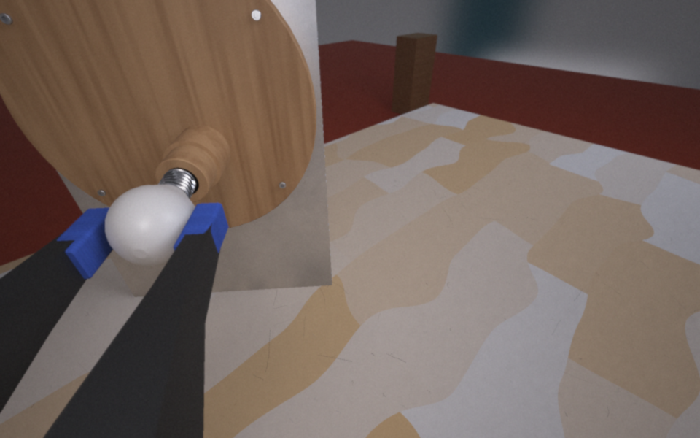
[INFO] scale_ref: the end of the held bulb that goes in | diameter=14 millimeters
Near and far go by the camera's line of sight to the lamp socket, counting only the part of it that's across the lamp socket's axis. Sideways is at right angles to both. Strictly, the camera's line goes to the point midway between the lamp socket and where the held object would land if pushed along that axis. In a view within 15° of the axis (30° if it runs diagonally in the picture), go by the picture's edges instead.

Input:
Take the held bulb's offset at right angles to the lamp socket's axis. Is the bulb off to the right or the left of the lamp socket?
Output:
It's off to the left.
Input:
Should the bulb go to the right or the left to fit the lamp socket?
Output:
It should go to the right.
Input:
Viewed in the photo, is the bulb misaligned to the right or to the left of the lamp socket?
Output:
Left
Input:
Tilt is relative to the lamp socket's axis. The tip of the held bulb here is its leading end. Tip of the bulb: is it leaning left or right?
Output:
Left.
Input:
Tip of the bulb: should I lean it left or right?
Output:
Right.
